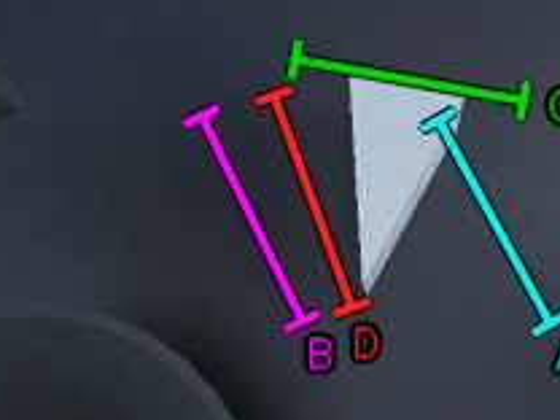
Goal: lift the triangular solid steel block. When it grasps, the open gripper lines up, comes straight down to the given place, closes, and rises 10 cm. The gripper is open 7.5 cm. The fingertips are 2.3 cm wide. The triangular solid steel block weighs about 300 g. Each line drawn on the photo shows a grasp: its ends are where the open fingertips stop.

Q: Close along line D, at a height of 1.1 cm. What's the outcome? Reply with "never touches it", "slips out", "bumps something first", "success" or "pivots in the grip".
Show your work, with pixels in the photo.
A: Open fingertips: [274, 95] and [351, 307]
Way in: clear.
The fingers overlap it by 2.4 cm from their tips.
Width at the pads: 1.6 cm
Once gripped, the pads press on it about 15° from head-on.
Weight: about 300 g
Center of mass: [392, 164], 3.3 cm horizontally from the middle of where it's gripped
The pads can hold that.
Answer: success
